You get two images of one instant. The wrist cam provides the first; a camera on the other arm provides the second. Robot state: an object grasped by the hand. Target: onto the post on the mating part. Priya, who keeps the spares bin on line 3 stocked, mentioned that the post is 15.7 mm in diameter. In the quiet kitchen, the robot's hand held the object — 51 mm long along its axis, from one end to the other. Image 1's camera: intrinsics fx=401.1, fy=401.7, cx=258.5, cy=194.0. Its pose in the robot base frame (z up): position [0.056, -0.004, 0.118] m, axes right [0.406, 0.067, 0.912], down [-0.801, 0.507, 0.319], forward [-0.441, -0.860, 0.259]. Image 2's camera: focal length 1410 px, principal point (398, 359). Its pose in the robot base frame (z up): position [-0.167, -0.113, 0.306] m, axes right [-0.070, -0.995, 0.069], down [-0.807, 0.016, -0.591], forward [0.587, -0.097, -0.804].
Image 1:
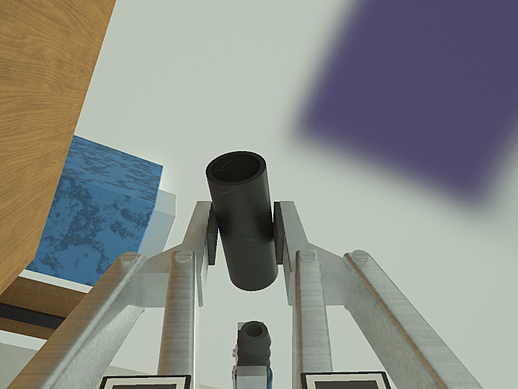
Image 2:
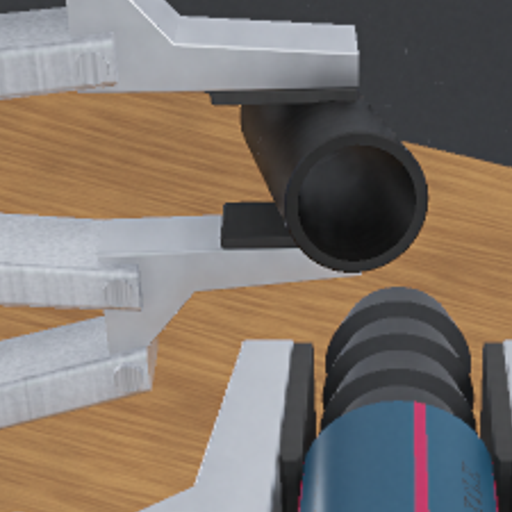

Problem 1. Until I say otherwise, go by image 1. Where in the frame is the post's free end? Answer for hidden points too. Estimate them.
(254, 330)
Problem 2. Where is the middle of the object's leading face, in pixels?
(253, 271)
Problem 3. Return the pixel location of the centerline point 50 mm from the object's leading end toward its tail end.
(236, 168)
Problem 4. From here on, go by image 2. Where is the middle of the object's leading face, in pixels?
(357, 204)
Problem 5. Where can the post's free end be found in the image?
(398, 335)
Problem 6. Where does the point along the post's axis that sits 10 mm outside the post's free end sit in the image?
(398, 292)
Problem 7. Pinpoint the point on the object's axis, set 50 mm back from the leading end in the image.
(299, 116)
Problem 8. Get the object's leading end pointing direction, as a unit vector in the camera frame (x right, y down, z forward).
[0.22, 0.39, -0.90]
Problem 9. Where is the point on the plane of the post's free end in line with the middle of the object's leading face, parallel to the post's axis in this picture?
(349, 338)
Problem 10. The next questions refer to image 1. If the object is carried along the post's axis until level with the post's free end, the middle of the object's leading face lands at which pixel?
(253, 339)
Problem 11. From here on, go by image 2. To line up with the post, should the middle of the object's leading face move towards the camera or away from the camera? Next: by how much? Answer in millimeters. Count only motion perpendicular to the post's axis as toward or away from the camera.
Towards, 0.6 mm
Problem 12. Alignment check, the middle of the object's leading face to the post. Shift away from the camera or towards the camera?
Towards
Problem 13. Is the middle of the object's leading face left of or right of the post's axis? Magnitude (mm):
Left, 5.4 mm
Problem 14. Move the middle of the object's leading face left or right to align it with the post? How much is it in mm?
Right, 5.4 mm
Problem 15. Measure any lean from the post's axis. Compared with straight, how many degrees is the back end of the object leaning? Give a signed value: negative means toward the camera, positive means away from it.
+8°
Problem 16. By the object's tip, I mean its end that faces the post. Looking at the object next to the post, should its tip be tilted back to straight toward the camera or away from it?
Its tip should be tilted back away from the camera.
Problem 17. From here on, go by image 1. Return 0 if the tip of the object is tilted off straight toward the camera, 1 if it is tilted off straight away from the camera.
1
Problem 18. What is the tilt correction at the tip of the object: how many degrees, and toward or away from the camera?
13° toward the camera
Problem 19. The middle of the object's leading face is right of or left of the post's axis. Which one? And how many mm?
Left, 0.3 mm
